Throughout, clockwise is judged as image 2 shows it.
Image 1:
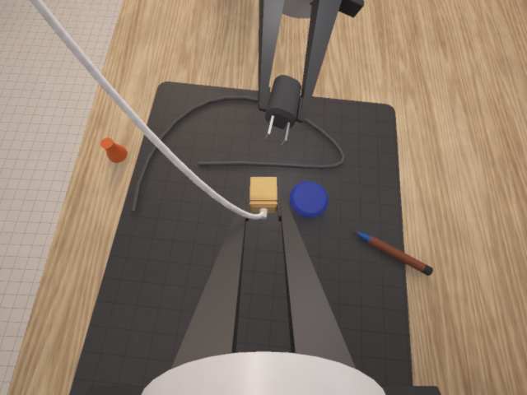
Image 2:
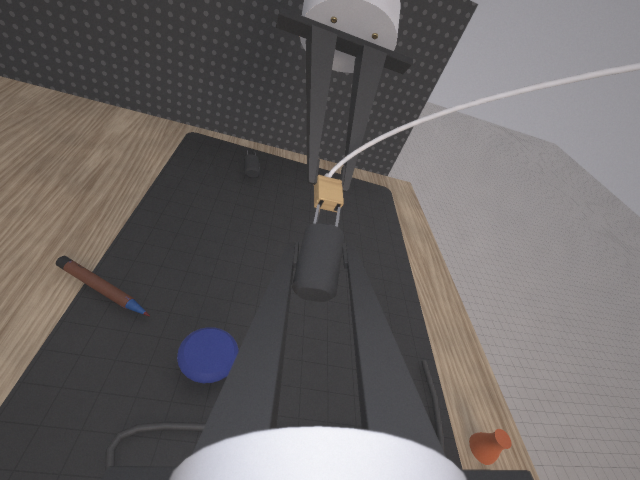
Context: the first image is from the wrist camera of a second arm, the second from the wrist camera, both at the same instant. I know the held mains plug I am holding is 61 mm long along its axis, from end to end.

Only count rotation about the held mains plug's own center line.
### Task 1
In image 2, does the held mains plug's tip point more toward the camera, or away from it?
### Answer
away
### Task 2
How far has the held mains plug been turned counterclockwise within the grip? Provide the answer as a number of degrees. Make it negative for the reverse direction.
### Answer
0
